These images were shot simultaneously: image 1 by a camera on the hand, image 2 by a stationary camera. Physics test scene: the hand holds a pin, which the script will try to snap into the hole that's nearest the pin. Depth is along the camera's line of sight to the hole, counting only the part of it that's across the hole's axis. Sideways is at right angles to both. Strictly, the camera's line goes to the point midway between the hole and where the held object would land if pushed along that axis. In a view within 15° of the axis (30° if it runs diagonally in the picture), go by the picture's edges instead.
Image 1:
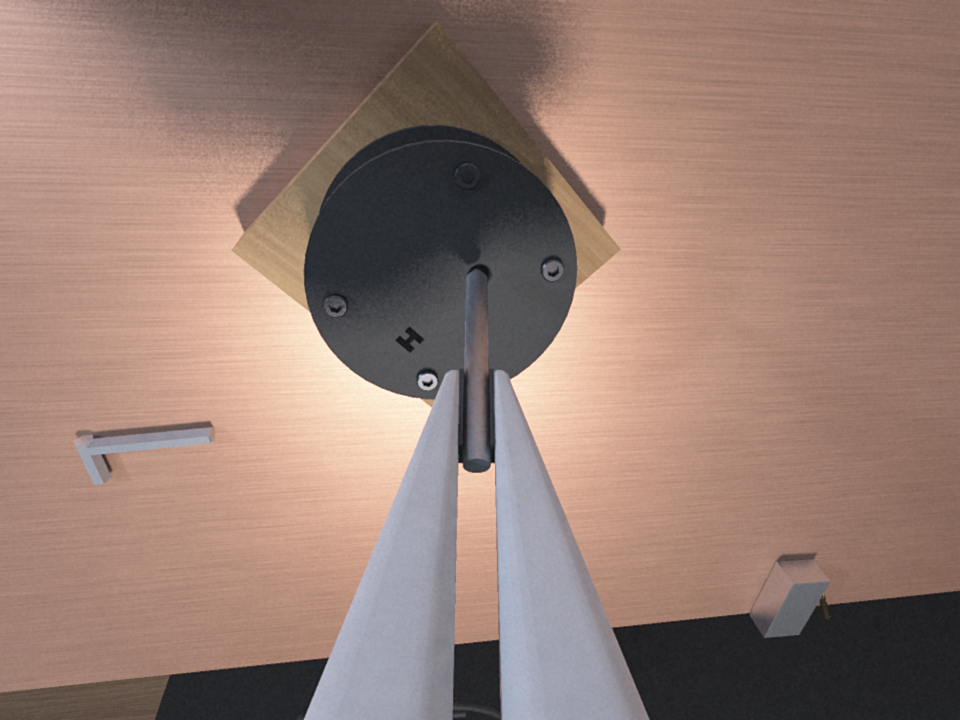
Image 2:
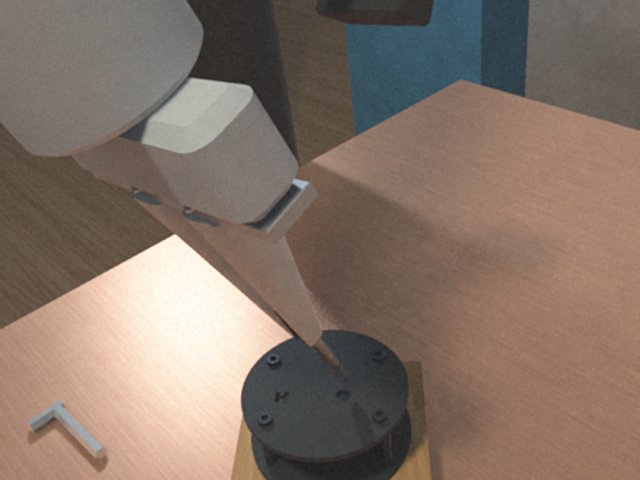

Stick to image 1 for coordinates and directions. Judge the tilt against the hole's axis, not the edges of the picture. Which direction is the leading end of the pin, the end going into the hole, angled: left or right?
right

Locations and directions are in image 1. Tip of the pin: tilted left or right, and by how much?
Right by 14°

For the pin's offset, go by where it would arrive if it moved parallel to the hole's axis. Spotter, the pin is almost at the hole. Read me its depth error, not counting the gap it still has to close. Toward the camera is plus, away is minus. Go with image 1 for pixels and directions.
+3.9 mm

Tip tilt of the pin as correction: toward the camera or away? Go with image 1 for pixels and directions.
As correction, the tip should be tilted 15° away from the camera.

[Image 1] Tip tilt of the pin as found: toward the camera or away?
As found, the tip is tilted 15° toward the camera.
